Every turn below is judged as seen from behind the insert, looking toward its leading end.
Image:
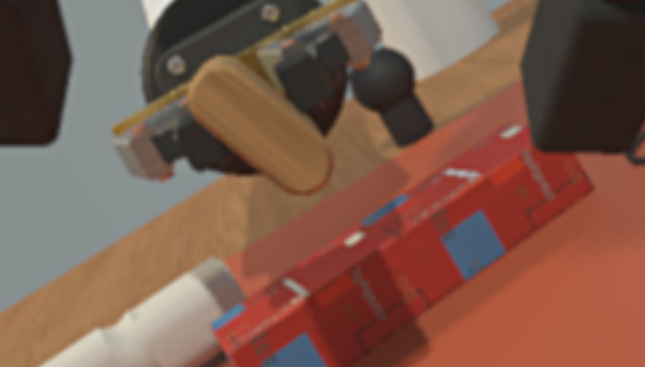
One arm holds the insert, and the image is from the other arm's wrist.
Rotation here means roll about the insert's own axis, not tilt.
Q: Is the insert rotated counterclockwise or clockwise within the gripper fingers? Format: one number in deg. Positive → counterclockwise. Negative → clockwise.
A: -21
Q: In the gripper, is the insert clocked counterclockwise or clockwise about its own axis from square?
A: clockwise
